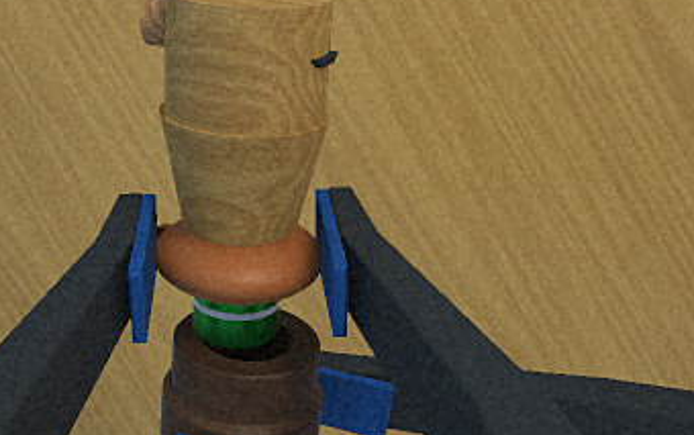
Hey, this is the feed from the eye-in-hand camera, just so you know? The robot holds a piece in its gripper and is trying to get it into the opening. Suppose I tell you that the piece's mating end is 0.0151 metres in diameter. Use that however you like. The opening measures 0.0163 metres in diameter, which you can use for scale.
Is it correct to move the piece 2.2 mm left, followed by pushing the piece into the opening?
Not yet. That move goes the wrong way. Shift the piece 2.2 mm right. Then slide it straight in.
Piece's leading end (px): (235, 328)
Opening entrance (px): (247, 337)
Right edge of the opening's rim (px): (293, 340)
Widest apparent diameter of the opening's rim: 92 px
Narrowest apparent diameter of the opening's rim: 47 px
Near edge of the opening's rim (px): (245, 361)
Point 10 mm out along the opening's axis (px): (251, 286)
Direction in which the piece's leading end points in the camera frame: [-0.04, 0.93, 0.37]
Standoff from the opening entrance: 1.6 mm
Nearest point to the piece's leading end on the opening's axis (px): (247, 328)
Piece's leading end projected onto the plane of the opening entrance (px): (234, 336)
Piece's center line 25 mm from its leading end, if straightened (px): (245, 197)
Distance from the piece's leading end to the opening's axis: 2.2 mm
